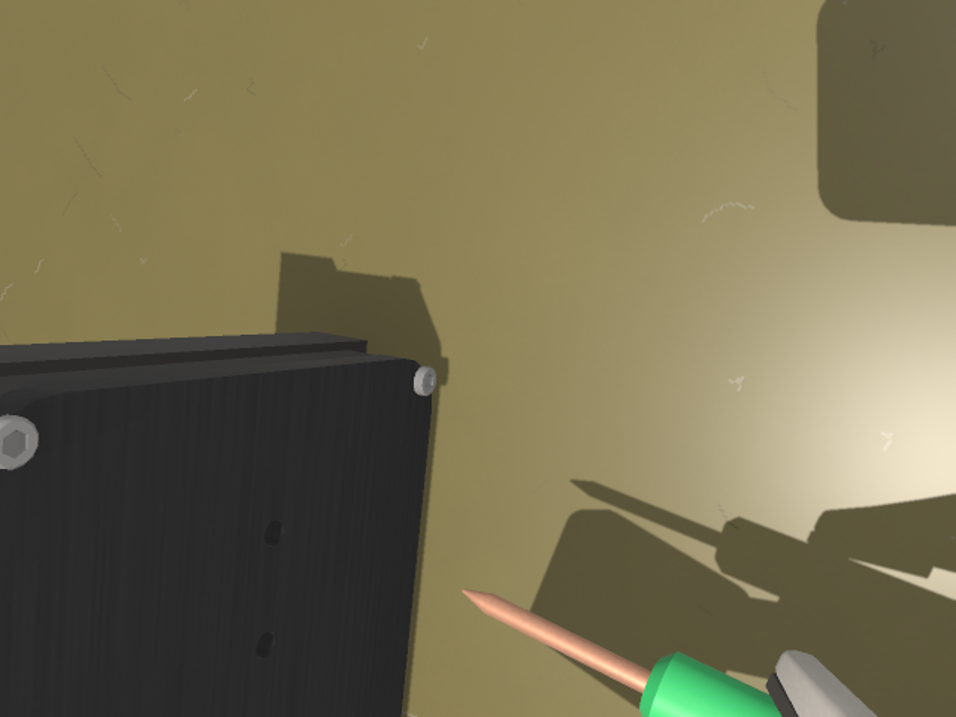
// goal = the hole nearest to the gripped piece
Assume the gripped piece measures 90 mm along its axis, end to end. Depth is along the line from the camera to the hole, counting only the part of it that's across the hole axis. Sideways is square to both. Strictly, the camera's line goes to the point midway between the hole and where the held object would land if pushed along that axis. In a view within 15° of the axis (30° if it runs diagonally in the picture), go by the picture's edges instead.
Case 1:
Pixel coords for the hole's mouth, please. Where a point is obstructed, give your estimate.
x=274, y=533

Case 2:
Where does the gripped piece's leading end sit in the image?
x=462, y=590

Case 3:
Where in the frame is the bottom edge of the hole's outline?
x=269, y=546

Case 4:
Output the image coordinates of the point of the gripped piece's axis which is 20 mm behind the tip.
x=572, y=645

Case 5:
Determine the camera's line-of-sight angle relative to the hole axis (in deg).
51

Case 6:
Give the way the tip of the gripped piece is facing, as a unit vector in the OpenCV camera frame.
[-0.84, -0.29, 0.45]

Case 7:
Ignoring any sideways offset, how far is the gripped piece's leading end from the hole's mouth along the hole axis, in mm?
39.1 mm

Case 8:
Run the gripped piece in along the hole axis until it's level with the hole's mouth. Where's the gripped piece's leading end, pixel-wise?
x=282, y=530

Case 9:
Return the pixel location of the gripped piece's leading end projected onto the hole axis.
x=455, y=594

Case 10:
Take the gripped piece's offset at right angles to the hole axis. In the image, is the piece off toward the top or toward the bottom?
Top

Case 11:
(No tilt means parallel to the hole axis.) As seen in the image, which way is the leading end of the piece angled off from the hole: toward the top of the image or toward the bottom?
top

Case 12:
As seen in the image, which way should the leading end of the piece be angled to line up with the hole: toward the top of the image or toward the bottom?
bottom

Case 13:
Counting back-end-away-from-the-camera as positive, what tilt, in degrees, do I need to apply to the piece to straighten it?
-4 degrees

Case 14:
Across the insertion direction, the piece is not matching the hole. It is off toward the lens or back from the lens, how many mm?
Back from the lens, 2.0 mm.

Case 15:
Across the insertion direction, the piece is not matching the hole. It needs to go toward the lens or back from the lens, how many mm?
Toward the lens, 2.0 mm.
